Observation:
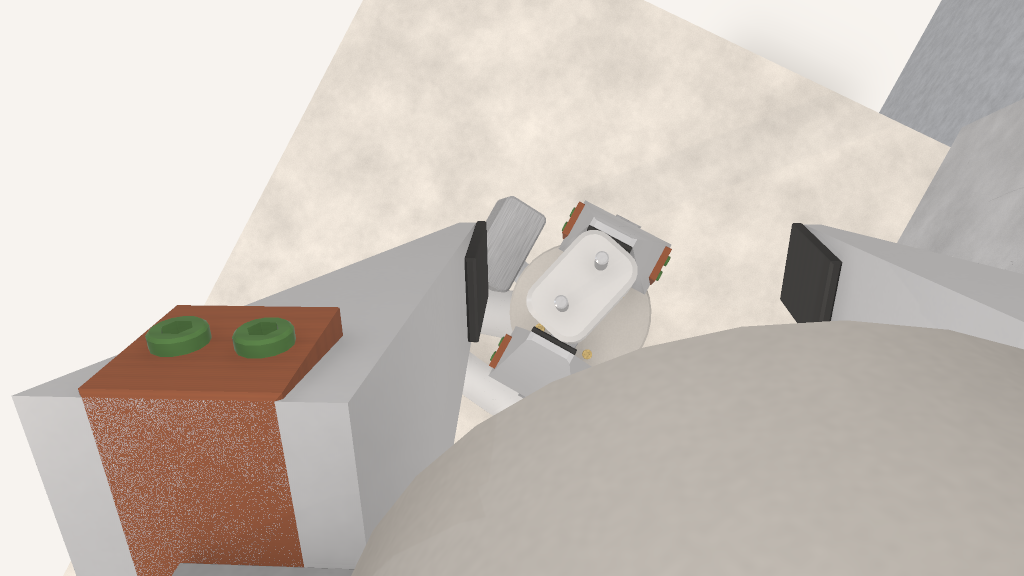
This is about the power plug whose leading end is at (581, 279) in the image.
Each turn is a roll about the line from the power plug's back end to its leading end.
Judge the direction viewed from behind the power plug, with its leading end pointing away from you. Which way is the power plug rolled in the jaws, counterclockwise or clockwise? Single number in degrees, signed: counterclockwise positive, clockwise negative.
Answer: +14
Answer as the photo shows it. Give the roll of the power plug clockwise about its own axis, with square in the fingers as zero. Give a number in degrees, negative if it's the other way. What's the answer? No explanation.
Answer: +14
